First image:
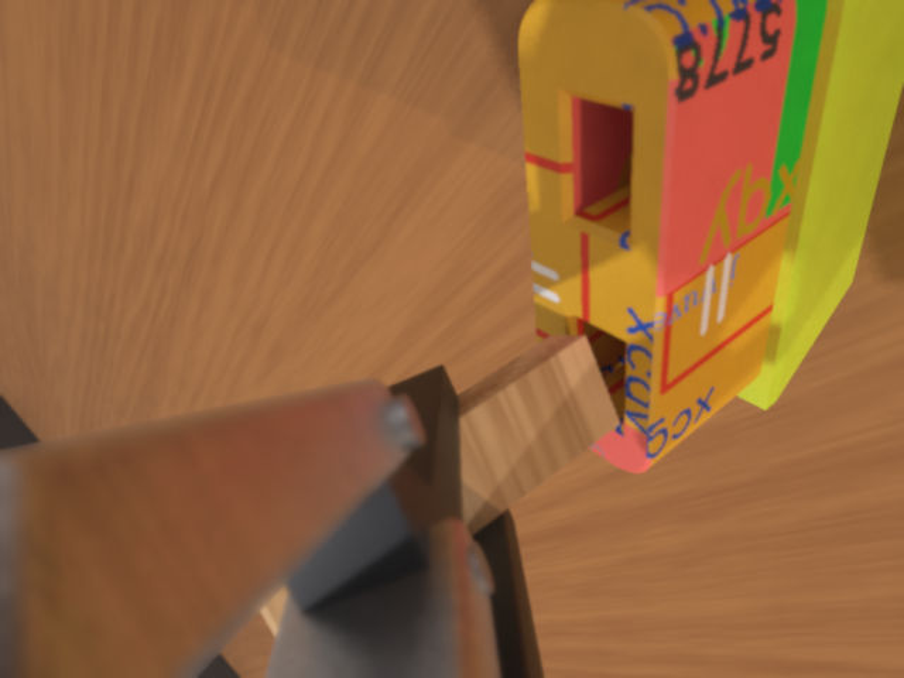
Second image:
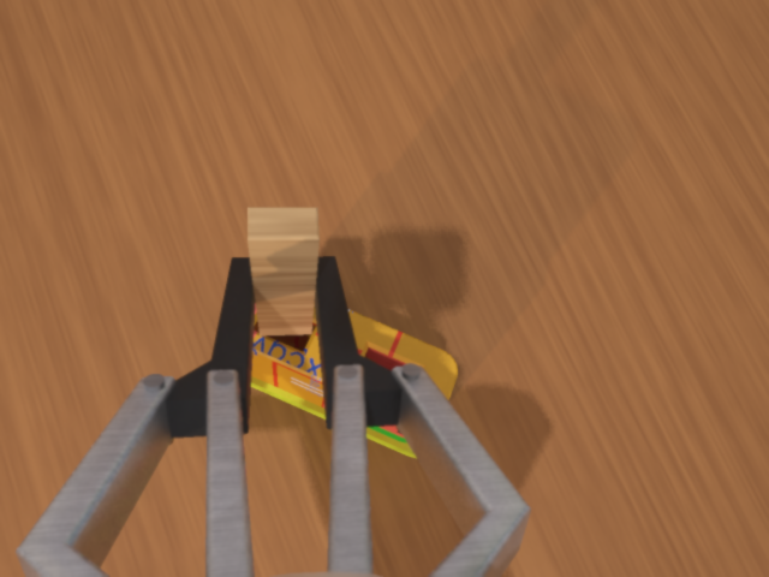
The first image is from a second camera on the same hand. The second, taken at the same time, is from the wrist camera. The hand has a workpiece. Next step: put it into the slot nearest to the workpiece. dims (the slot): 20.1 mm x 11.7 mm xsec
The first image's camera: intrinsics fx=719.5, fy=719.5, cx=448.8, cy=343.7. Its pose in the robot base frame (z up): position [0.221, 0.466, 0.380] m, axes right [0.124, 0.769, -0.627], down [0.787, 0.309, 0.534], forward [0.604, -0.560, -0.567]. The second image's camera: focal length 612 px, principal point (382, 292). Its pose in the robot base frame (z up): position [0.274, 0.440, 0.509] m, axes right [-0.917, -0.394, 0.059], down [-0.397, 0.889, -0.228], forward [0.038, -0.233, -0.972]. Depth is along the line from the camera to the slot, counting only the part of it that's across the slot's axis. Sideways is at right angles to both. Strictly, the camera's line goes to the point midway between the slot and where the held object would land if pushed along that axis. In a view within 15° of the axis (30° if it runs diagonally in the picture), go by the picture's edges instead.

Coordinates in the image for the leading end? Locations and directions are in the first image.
(586, 377)
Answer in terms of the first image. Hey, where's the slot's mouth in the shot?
(595, 374)
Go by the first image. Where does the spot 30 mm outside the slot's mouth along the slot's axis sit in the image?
(473, 460)
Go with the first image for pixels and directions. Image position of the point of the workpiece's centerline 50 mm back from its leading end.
(363, 532)
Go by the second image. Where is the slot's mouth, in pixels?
(284, 325)
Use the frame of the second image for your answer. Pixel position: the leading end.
(285, 322)
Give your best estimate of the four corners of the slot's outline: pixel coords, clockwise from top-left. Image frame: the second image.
(266, 301), (317, 322), (303, 350), (252, 328)
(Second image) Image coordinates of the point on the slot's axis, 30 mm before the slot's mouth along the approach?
(284, 292)
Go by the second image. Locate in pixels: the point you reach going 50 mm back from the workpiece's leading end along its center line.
(284, 256)
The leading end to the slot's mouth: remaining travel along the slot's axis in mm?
1.6 mm
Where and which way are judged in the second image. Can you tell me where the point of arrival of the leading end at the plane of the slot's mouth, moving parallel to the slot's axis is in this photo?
(285, 324)
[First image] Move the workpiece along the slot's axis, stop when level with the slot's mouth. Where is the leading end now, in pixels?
(592, 373)
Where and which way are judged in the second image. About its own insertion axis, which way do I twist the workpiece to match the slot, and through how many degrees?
Clockwise, through 27 degrees.
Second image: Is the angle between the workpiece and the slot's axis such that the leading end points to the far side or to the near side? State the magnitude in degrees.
Near side, 1°
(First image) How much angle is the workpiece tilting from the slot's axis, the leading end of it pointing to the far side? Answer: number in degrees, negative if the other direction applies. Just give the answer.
-1
